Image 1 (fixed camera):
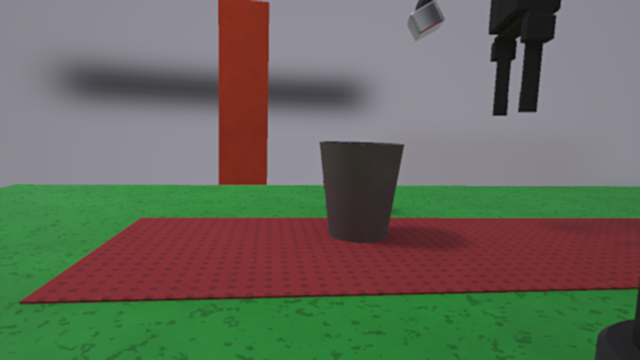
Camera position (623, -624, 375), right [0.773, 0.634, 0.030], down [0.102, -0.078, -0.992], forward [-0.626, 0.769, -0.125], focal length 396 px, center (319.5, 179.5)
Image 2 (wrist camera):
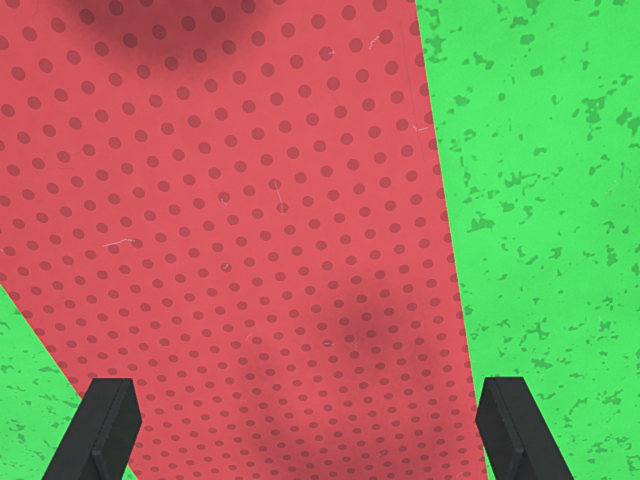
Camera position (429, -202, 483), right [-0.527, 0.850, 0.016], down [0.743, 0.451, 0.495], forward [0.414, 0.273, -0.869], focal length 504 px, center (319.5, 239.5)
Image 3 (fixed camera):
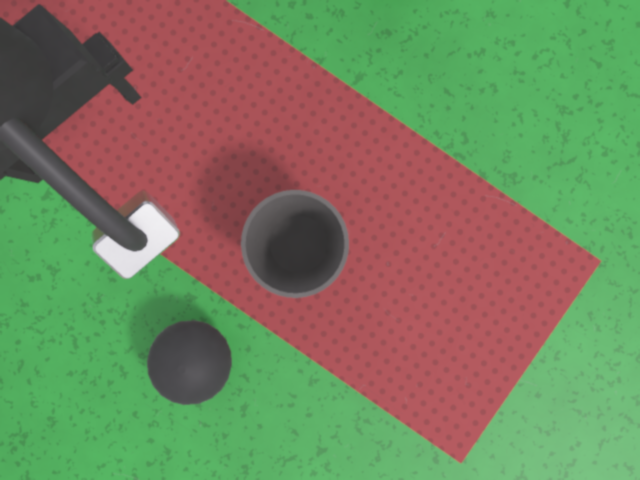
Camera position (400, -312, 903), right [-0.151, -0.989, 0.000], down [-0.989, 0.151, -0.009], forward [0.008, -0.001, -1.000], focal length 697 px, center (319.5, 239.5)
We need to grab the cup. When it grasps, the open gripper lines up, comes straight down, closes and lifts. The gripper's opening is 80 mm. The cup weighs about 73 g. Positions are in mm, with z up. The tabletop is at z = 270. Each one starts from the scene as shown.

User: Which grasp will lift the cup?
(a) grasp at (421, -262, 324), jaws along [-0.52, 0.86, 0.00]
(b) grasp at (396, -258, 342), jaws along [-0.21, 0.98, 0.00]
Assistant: (b)
